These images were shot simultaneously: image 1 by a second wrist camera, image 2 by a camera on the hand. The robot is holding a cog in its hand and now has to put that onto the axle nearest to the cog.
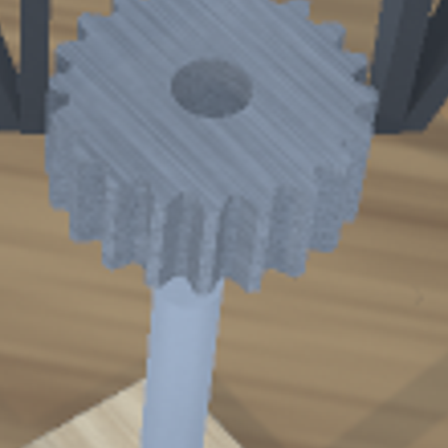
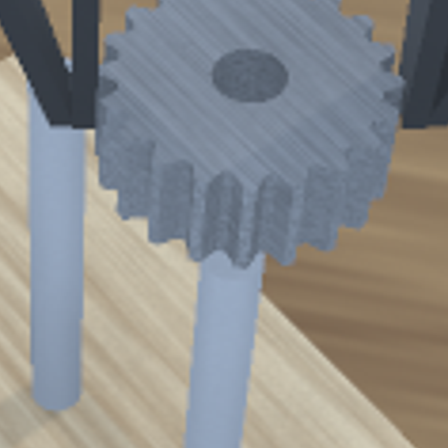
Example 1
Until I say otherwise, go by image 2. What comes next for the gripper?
It's lined up and straight, so guide it straight on.
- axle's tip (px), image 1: (188, 281)
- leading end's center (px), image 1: (202, 174)
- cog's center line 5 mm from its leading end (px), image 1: (207, 127)
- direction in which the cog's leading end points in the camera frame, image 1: [0.00, 0.60, 0.80]
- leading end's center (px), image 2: (241, 156)
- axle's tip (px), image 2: (232, 255)
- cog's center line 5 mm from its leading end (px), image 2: (245, 112)
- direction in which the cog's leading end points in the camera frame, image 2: [0.00, 0.60, 0.80]
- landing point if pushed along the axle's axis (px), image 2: (230, 256)
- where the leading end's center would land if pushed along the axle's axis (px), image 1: (191, 281)
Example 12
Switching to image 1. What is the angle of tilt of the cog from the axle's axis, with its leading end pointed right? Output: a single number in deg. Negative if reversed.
0
